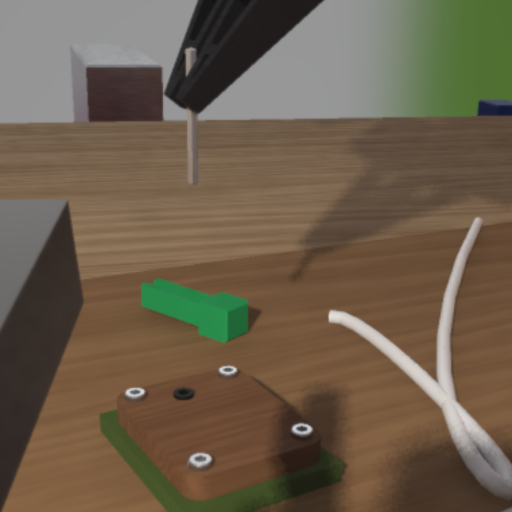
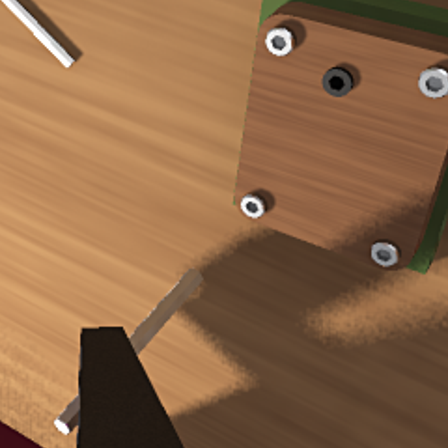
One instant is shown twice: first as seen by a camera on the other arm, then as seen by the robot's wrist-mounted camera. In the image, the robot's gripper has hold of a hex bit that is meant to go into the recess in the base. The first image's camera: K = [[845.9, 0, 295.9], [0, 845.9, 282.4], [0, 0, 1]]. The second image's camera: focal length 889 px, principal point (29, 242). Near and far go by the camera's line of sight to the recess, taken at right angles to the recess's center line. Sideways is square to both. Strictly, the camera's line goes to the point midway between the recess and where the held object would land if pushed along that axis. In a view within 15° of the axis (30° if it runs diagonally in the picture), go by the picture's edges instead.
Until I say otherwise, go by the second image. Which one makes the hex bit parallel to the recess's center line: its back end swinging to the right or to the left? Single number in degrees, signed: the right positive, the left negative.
0.7
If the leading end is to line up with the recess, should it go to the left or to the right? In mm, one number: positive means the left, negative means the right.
3.3
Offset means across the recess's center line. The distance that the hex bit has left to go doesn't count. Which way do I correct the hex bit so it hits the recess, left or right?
left
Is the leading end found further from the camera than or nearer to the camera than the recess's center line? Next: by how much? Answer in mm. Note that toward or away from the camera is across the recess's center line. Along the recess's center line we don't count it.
2.1 mm further
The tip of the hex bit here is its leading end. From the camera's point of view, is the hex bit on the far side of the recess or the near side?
The far side
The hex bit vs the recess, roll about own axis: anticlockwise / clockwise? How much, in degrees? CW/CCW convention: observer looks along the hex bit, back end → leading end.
Can't tell exactly from this view: somewhere between 6.0 degrees clockwise and 27.0 degrees anticlockwise. I'd look again from closer, or from another side.
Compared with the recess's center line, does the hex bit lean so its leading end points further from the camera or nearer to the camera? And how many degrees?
5.1 degrees nearer
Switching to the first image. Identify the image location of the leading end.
(193, 183)
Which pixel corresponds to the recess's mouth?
(183, 392)
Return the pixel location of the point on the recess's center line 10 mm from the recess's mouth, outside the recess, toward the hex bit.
(183, 361)
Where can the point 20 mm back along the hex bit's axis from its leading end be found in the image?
(192, 110)
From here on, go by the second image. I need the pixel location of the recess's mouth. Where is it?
(336, 83)
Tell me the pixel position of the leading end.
(195, 274)
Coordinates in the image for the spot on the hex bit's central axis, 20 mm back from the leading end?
(125, 354)
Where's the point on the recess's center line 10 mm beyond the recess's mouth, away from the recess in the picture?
(317, 104)
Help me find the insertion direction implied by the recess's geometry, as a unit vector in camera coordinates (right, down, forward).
[0.58, -0.53, 0.61]
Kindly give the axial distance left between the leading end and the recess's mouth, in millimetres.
64.5
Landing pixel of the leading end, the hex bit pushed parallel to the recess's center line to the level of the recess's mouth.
(343, 100)
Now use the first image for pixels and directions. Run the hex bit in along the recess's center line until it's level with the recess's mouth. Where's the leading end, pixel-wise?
(195, 394)
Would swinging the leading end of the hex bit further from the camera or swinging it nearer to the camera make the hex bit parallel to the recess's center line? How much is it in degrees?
5.1 degrees nearer
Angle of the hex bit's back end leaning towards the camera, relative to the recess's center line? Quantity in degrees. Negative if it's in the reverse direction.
5.1
